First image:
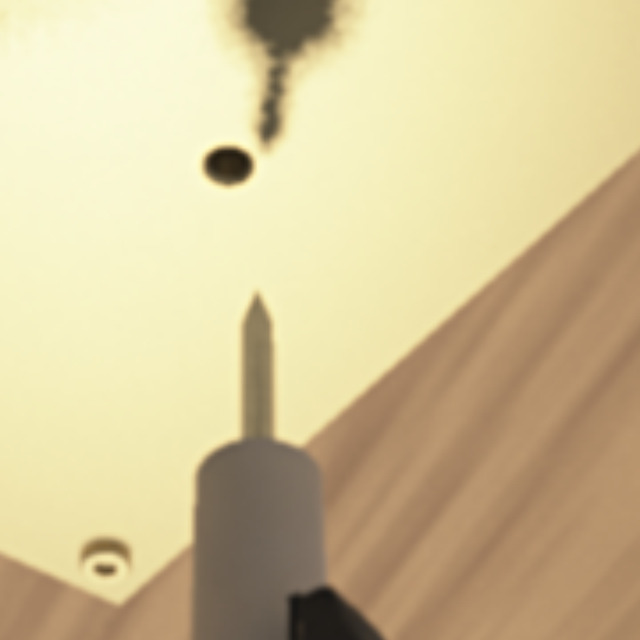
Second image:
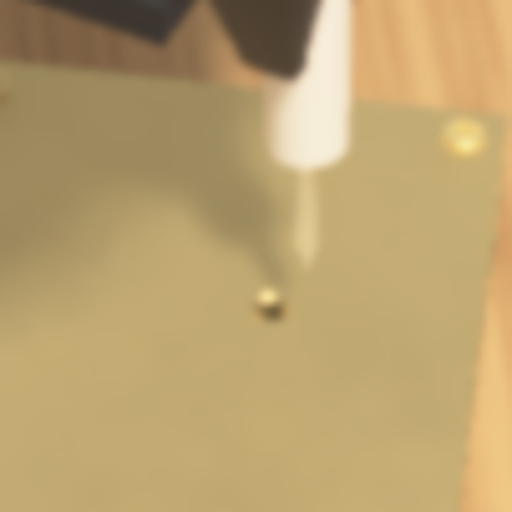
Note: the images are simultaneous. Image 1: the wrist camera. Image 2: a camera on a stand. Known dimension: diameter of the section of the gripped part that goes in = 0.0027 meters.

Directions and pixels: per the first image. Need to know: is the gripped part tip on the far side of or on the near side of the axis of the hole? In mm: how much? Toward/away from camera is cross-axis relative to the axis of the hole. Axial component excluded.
Far side, 4.6 mm
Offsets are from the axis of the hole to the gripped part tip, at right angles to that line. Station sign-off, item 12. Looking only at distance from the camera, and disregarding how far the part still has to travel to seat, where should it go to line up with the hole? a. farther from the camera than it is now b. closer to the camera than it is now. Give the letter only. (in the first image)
b
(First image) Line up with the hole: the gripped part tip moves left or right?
Left
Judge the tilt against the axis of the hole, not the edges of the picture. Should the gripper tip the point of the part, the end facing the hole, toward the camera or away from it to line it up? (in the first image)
Toward the camera
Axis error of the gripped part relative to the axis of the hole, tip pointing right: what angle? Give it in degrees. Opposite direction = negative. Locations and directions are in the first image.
1
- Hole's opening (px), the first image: (228, 165)
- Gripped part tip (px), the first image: (257, 291)
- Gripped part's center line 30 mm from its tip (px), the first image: (259, 563)
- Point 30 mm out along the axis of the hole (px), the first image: (234, 424)
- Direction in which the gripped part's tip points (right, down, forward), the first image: [-0.07, -0.75, 0.66]
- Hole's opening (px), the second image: (270, 308)
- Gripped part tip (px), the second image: (306, 268)
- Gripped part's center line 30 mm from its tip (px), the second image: (306, 87)
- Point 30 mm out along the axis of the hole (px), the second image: (275, 136)
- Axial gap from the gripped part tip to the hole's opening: 10.4 mm
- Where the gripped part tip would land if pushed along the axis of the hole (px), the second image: (304, 325)
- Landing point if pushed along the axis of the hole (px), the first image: (254, 208)
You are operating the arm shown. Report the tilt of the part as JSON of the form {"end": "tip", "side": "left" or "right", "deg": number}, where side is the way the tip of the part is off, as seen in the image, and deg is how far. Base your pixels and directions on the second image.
{"end": "tip", "side": "right", "deg": 2}
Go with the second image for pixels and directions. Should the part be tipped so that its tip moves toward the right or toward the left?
Its tip should move toward the left.
